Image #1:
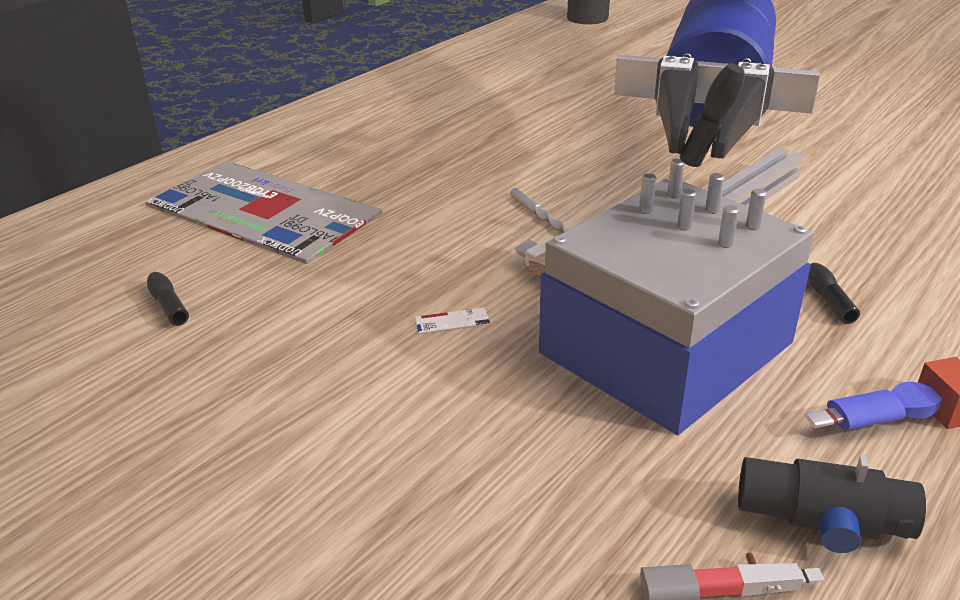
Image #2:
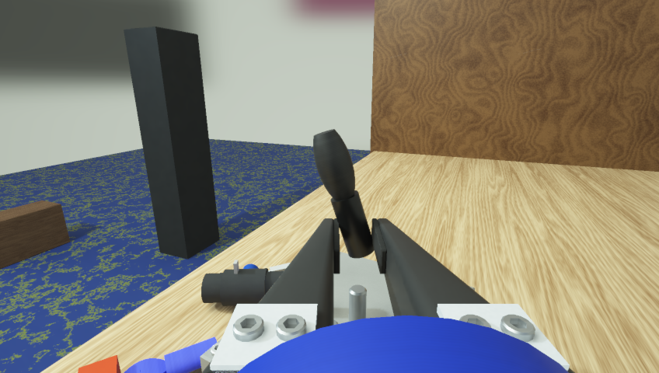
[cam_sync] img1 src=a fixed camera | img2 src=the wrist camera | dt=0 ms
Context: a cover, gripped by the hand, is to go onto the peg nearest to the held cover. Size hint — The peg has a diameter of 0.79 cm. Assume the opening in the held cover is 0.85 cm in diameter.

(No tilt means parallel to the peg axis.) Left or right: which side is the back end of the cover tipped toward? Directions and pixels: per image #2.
Left

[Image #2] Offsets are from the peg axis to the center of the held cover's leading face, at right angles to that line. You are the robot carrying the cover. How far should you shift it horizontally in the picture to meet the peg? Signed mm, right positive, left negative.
-1.3 mm

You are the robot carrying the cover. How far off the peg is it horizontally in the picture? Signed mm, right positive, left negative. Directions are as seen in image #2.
+1.3 mm

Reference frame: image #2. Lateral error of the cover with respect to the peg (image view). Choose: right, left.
Right
